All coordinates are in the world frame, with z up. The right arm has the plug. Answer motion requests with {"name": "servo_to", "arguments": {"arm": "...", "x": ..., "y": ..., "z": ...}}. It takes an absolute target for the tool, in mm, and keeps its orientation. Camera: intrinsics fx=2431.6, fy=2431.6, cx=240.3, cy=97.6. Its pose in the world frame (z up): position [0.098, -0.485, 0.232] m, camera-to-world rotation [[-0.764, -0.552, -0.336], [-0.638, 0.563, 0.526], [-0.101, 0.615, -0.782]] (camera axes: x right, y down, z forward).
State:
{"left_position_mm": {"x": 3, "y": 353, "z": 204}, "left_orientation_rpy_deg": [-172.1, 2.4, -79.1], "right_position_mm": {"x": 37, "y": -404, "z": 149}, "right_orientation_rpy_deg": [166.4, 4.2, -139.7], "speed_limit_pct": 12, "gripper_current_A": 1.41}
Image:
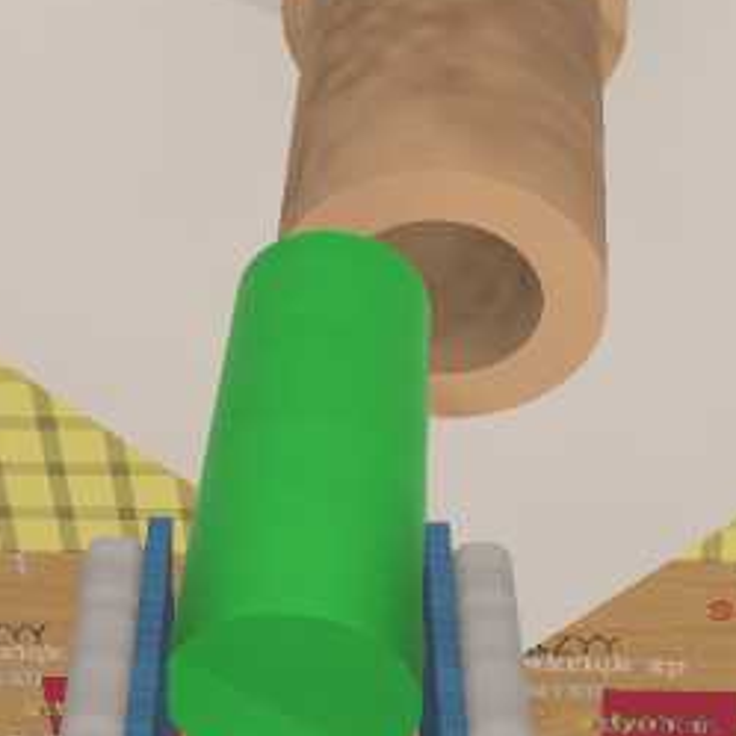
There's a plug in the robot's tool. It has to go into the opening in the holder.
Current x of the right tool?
37 mm
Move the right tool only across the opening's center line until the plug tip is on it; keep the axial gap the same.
{"name": "servo_to", "arguments": {"arm": "right", "x": 28, "y": -404, "z": 149}}
